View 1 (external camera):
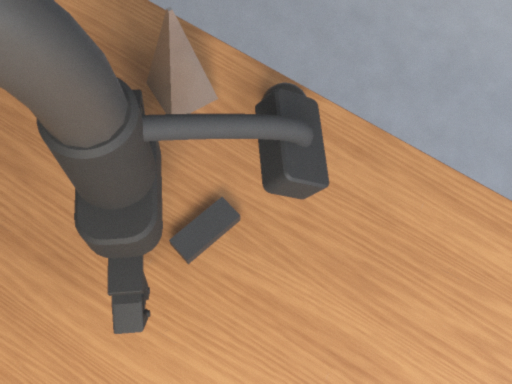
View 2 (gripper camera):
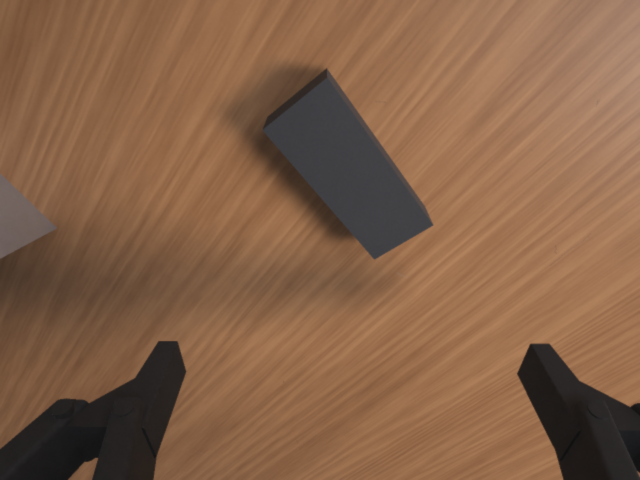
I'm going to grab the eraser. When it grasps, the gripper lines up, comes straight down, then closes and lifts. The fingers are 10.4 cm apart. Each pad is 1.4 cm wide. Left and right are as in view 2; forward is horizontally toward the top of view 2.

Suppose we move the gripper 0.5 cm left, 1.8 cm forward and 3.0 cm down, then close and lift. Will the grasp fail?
Yes

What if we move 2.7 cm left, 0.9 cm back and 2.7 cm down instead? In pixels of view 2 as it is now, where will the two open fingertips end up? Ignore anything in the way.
[135, 315] and [413, 317]
